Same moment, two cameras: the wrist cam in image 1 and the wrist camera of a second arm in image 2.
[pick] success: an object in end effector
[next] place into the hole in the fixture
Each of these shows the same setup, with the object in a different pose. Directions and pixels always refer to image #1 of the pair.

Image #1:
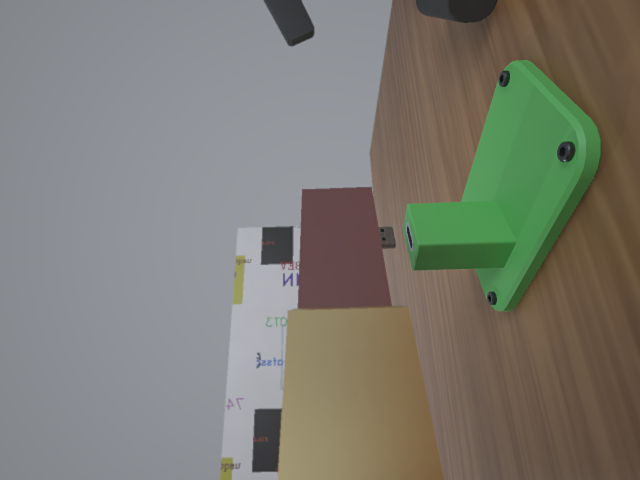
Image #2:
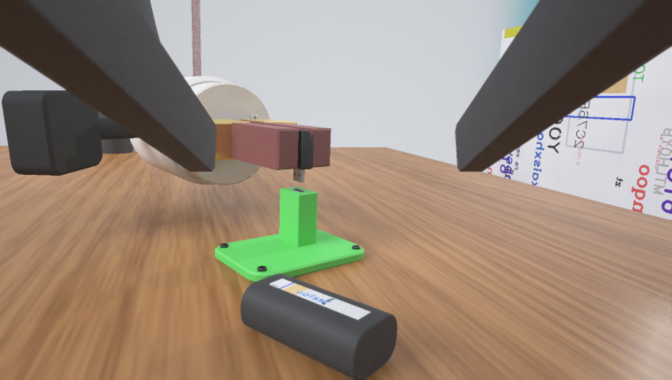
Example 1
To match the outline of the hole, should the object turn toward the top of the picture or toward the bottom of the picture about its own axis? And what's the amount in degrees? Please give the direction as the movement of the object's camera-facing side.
0.0°
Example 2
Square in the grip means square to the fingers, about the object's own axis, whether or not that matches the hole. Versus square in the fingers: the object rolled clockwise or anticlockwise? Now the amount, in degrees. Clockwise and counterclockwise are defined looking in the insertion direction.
0.0°
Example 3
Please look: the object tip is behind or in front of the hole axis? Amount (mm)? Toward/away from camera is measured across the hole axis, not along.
0.0 mm
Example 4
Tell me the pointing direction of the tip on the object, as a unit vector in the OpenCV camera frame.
[1.00, -0.03, -0.02]

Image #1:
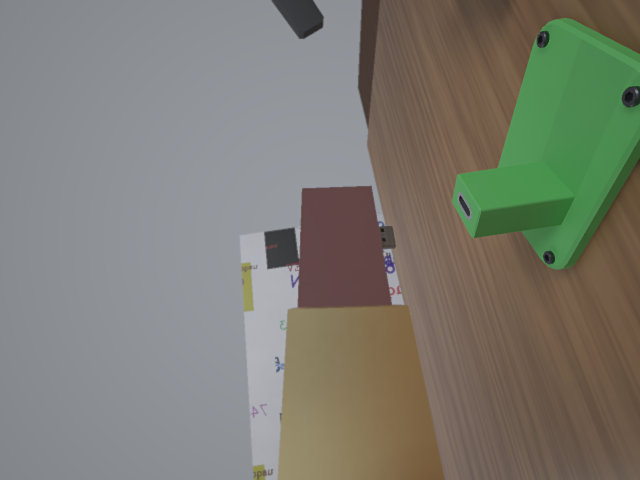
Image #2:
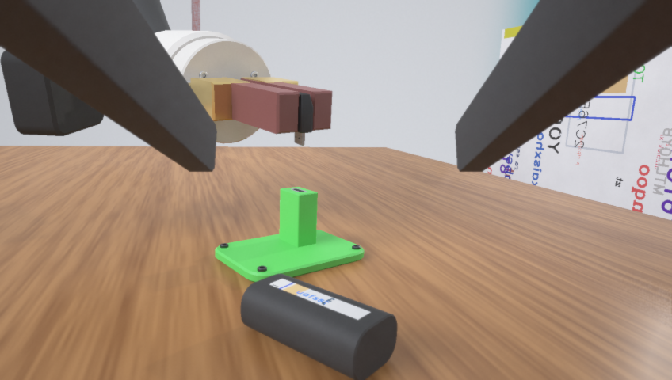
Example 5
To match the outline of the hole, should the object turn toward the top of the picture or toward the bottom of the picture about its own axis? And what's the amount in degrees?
4.7° up
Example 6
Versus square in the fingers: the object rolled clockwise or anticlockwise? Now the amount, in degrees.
4.7° clockwise
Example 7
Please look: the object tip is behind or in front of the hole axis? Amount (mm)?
1.2 mm in front
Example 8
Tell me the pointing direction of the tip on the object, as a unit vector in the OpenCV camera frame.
[1.00, -0.03, -0.02]

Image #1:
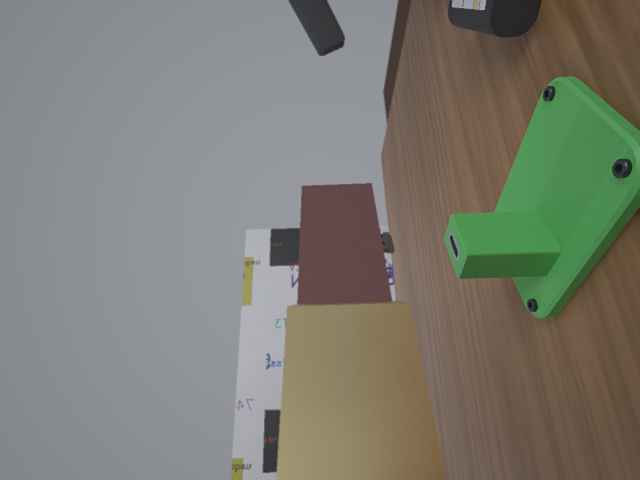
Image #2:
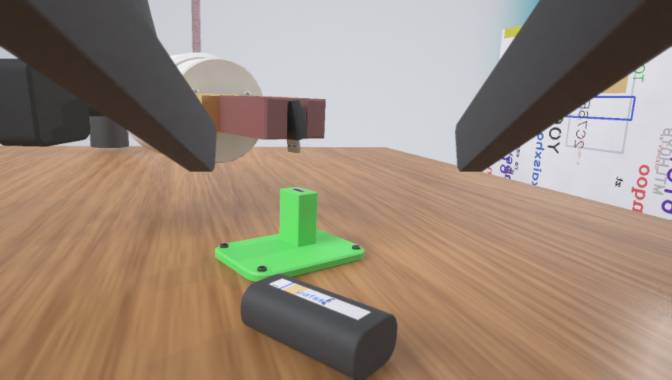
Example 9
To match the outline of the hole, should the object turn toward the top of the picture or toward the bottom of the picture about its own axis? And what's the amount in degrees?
9.8° down
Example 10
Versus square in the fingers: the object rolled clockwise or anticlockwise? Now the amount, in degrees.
9.9° anticlockwise
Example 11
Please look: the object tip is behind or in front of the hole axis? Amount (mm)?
2.3 mm in front
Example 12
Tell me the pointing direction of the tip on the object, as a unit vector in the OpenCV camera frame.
[0.99, 0.10, 0.08]

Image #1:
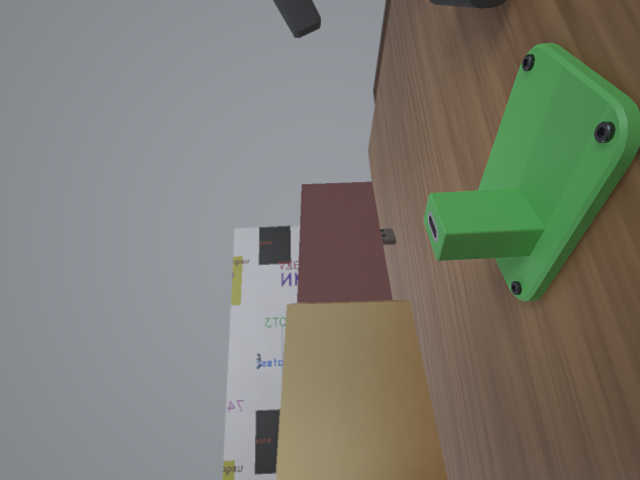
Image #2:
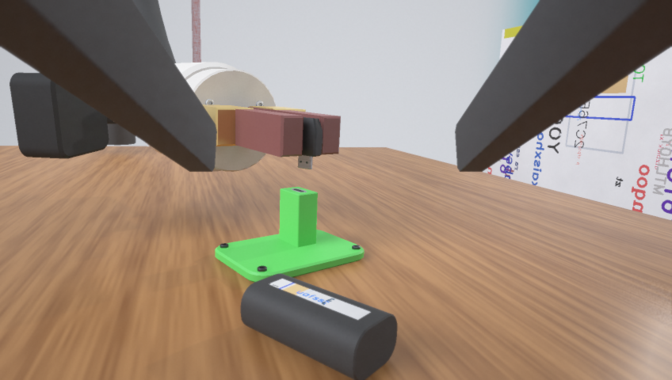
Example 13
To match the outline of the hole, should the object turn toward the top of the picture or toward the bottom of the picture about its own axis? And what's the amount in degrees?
20.8° down
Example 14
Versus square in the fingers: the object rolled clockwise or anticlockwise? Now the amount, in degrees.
20.8° anticlockwise
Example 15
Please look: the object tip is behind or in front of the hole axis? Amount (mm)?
2.5 mm behind
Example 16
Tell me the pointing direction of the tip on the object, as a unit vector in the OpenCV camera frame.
[1.00, -0.05, -0.04]

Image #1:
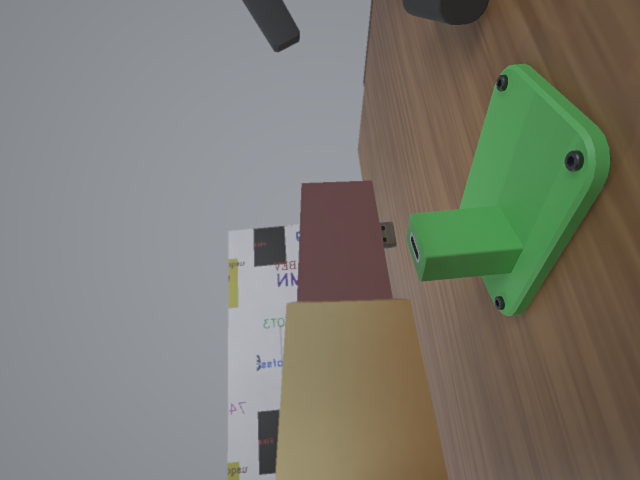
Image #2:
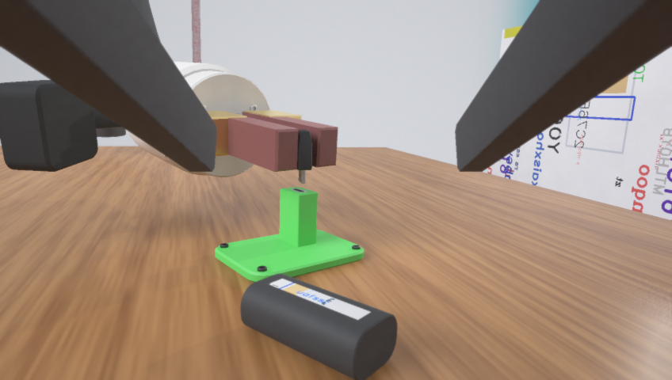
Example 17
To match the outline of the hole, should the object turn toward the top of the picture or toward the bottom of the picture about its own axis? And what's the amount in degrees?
24.2° up
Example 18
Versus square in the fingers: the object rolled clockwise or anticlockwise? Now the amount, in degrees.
25.1° clockwise
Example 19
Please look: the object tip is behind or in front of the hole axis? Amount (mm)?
2.1 mm behind
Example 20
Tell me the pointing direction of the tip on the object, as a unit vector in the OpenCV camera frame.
[1.00, -0.09, 0.01]
